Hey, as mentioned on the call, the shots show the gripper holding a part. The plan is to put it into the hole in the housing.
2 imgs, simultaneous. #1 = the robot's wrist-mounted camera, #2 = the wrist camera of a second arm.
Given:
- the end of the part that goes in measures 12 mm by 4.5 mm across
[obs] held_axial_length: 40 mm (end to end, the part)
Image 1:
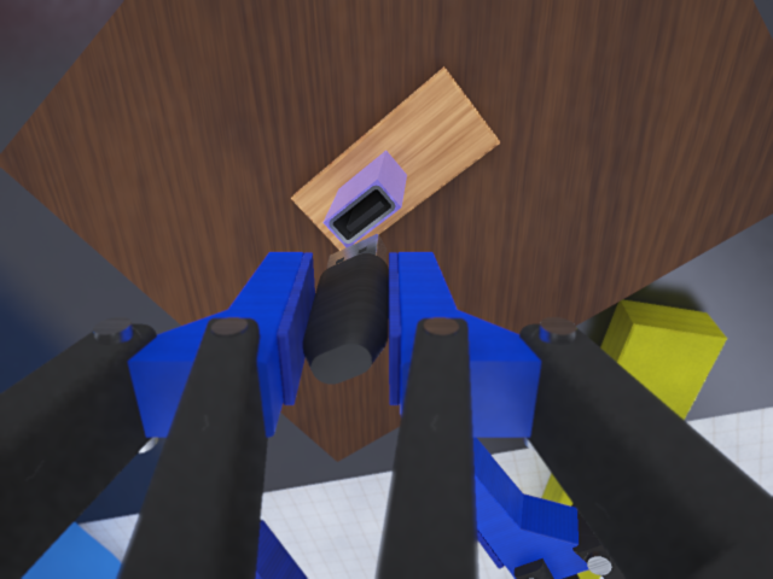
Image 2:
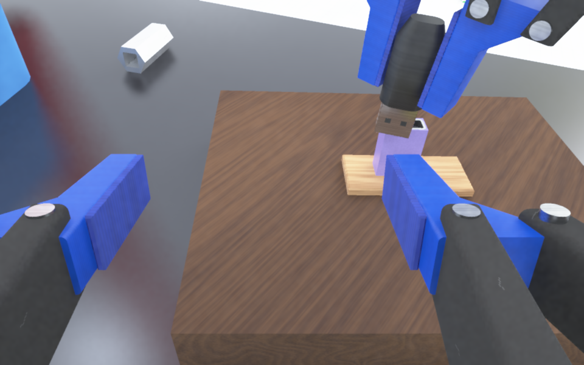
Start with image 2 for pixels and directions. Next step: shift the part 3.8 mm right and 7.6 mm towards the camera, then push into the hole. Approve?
Not yet. That move goes the wrong way. Tilt the part's back end 3.6° left, pivoting on its tip. Twist it 13.4° counterclockwise, as seen from its back end. Shift the part 3.8 mm right and 7.6 mm away from the camera. Then slide it straight in.
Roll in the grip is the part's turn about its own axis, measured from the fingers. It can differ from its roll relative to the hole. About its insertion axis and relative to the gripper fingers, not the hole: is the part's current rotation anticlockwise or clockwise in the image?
anticlockwise
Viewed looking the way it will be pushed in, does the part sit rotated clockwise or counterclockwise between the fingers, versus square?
counterclockwise
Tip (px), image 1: (358, 252)
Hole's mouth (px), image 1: (361, 215)
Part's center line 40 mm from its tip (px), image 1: (341, 364)
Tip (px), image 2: (391, 131)
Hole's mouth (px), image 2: (404, 123)
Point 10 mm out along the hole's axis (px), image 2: (411, 99)
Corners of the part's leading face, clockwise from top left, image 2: (375, 124), (408, 131), (408, 139), (374, 132)
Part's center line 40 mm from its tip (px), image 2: (427, 19)
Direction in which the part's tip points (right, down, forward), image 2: [-0.09, 0.72, 0.69]
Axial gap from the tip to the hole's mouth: 0.5 mm
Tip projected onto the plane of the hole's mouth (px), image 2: (391, 133)
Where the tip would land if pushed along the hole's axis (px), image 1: (358, 251)
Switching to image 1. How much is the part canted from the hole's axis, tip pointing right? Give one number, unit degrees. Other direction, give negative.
-3.4
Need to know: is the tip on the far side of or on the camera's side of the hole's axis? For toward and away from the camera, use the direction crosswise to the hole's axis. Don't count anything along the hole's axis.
Far side
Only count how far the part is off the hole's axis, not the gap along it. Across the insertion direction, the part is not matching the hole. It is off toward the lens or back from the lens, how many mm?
Back from the lens, 8.4 mm.
